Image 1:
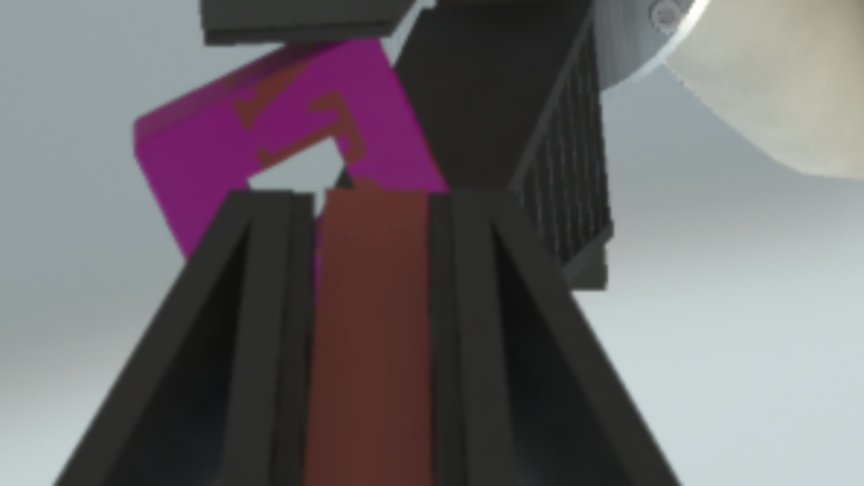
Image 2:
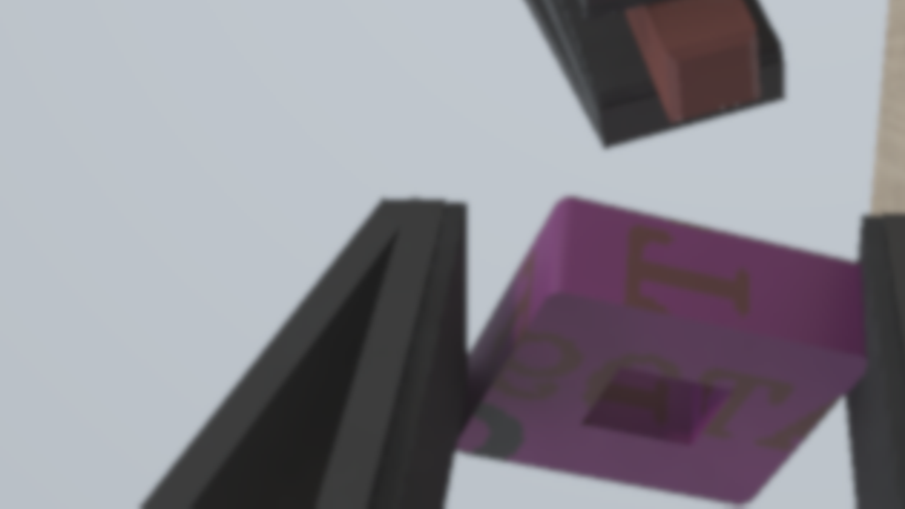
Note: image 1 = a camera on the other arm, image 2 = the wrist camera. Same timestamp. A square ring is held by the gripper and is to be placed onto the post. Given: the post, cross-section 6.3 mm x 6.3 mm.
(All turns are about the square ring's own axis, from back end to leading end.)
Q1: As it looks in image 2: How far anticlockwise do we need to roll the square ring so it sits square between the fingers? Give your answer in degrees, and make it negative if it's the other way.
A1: +19.0
